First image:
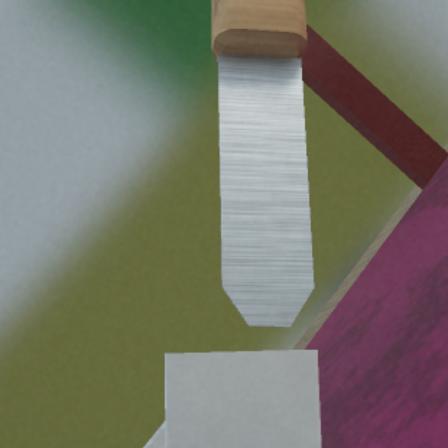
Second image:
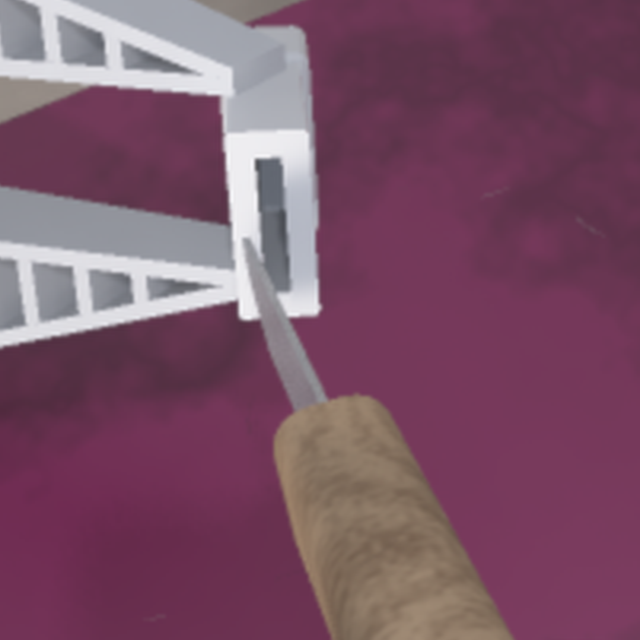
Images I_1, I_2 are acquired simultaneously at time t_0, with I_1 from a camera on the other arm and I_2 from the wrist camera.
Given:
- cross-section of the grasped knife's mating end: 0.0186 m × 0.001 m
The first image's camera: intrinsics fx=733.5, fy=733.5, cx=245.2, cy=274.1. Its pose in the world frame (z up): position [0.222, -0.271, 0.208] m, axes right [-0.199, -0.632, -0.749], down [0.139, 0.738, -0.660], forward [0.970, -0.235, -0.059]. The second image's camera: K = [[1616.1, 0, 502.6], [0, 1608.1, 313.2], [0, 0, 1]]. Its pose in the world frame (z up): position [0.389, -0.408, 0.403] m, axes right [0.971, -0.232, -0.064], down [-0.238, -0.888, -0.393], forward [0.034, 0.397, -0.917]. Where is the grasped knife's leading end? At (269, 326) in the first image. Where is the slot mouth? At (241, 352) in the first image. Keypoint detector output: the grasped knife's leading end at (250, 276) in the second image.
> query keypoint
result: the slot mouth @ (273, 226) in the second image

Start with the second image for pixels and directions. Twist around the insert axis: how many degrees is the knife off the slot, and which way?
8°, counterclockwise

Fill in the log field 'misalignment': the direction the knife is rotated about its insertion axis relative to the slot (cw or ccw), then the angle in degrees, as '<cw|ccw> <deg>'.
ccw 8

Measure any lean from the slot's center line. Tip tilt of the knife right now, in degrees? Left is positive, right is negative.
+9°

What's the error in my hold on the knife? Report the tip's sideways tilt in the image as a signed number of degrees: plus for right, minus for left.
-9°

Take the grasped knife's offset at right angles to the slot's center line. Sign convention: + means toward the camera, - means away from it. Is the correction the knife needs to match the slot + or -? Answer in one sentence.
The correction is +.

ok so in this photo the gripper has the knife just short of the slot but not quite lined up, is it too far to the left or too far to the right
too far to the left

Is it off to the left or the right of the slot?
left
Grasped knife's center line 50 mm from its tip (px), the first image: (261, 102)
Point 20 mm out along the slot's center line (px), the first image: (238, 254)
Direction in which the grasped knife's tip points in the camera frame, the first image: [0.03, 0.95, -0.31]
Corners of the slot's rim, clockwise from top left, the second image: (254, 158), (282, 156), (291, 292), (264, 293)
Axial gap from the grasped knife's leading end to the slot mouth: 4.8 mm
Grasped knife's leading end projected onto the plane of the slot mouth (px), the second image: (250, 263)
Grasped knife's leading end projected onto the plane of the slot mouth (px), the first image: (270, 351)
